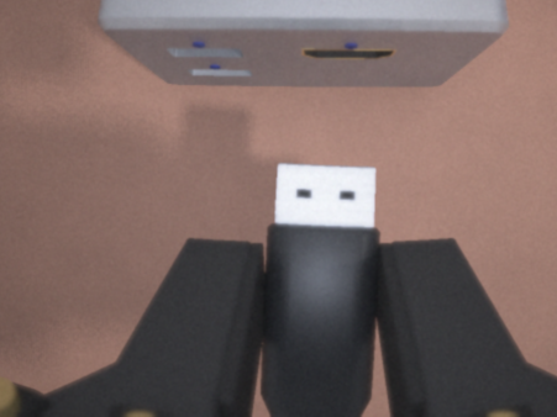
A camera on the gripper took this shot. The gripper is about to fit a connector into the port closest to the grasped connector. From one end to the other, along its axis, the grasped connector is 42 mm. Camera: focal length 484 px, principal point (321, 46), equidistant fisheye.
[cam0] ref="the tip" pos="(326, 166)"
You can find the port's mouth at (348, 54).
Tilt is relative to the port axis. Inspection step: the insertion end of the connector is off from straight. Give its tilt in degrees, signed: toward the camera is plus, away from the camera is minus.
-2°
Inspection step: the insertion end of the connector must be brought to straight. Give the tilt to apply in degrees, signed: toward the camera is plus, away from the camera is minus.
2°
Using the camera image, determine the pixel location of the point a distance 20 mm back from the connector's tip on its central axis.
(320, 298)
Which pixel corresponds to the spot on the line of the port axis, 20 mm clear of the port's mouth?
(349, 175)
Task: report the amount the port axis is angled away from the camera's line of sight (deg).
74
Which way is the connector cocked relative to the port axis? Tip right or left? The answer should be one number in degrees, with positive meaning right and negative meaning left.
2
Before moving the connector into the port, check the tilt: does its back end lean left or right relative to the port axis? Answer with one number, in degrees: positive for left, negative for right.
2
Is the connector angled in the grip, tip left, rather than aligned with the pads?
no
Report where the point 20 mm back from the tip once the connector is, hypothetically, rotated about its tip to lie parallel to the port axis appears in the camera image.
(326, 297)
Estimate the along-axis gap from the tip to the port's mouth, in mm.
18.7
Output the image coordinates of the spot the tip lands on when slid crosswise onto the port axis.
(349, 167)
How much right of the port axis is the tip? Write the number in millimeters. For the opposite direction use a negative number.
-3.5
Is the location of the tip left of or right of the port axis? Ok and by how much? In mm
3.5 mm left
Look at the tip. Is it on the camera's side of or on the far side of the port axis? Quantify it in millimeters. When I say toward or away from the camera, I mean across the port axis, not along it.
4.8 mm to the camera's side
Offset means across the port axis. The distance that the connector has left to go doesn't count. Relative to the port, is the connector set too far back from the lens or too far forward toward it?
Too far forward toward the lens, 4.8 mm.
